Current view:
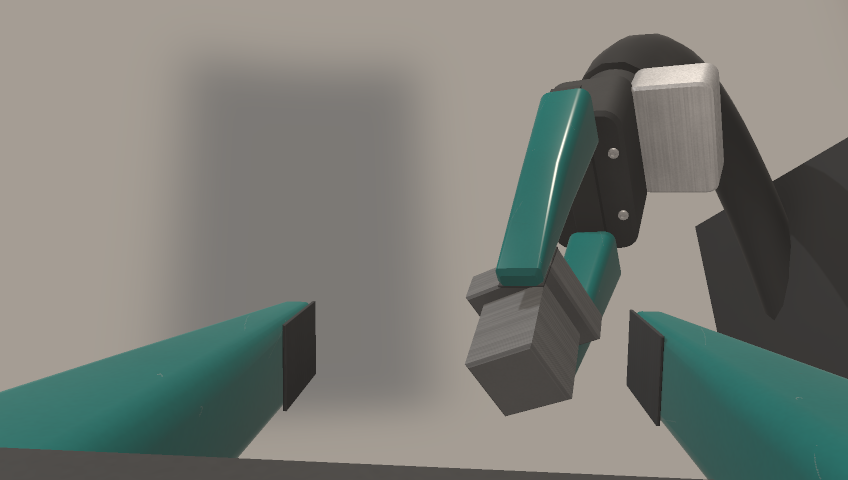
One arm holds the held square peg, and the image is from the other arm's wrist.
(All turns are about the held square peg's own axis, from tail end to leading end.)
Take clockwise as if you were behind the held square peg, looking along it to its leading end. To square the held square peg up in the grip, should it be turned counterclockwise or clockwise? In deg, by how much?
counterclockwise, 19°

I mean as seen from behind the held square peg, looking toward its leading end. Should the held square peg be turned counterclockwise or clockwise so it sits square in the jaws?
counterclockwise
